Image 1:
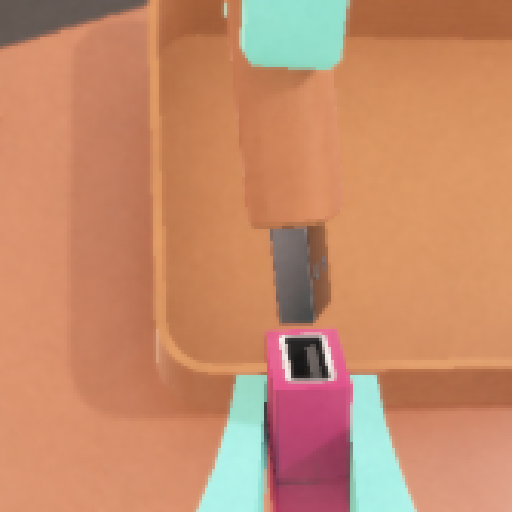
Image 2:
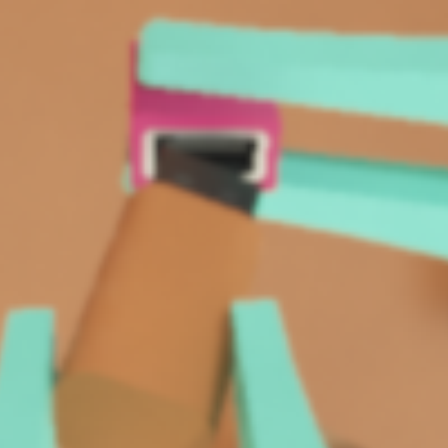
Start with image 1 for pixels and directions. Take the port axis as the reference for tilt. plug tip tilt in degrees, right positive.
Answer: 5
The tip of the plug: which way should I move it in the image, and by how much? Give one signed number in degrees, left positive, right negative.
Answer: 5°
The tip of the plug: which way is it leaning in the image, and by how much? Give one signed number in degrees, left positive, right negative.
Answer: -5°
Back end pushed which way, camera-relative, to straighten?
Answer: Toward the camera.
